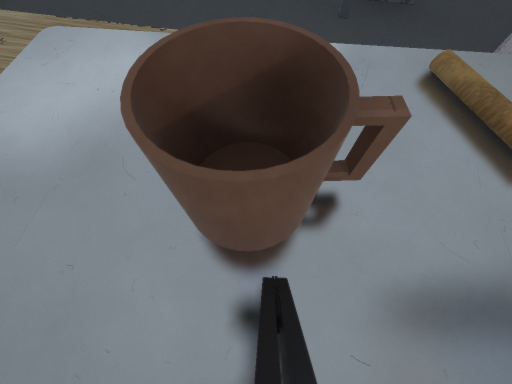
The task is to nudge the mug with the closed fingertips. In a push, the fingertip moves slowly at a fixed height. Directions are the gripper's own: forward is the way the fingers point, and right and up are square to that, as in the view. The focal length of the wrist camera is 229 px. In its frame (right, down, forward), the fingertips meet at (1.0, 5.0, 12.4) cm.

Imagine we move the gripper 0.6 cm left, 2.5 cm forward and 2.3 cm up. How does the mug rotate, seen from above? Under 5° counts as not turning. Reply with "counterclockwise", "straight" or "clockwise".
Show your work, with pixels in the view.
The push goes from (274, 284) to (263, 224).
In the view, it goes mostly up.
The center of mass is at (256, 159). Projected to the push's height, it's at (256, 182).
The push's line passes through the center of mass.
Pushing up, through the center of mass, slides it with almost no turn.
Answer: straight

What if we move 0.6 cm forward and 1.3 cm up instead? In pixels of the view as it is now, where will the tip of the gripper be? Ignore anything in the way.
(274, 257)

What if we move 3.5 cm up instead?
(277, 227)
